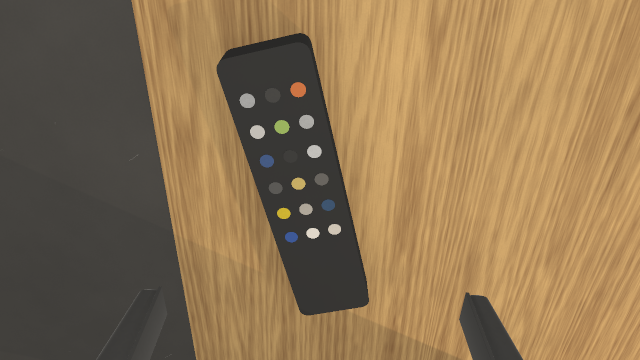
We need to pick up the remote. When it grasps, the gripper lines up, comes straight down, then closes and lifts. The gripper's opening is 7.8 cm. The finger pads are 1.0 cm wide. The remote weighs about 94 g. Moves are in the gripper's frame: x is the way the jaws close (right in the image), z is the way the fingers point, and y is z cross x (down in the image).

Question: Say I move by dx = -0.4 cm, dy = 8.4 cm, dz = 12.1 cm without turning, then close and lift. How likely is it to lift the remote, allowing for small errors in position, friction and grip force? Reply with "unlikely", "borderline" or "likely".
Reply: likely

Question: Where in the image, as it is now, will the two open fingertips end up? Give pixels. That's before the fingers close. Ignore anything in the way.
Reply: (240, 251) and (374, 254)

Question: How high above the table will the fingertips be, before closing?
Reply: 0.7 cm
